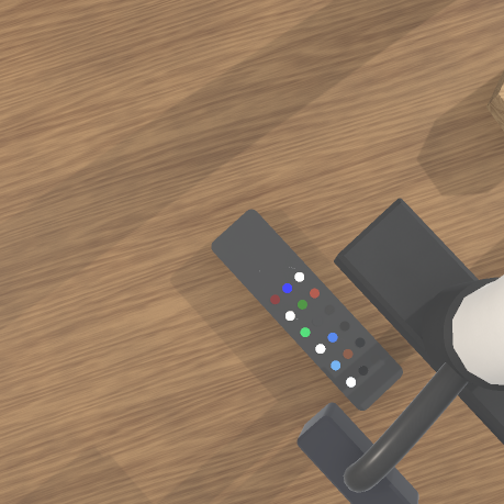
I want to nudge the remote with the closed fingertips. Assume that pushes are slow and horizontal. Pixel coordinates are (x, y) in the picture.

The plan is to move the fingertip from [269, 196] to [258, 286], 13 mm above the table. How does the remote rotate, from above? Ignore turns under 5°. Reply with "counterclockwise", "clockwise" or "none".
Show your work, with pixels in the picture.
In the picture, it goes mostly down.
The center of mass is at [306, 308].
The push's line passes left of the center of mass.
Pushing down, left of the center of mass, turns it counterclockwise.
Answer: counterclockwise
